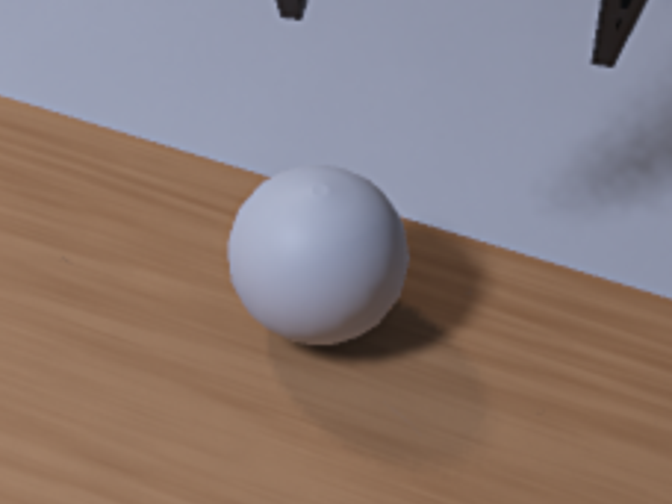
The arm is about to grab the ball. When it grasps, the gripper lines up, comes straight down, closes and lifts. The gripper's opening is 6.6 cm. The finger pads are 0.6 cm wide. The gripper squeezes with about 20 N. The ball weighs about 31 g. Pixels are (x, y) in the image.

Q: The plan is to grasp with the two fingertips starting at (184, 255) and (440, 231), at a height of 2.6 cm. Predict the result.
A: It's held firmly, and lifts cleanly.
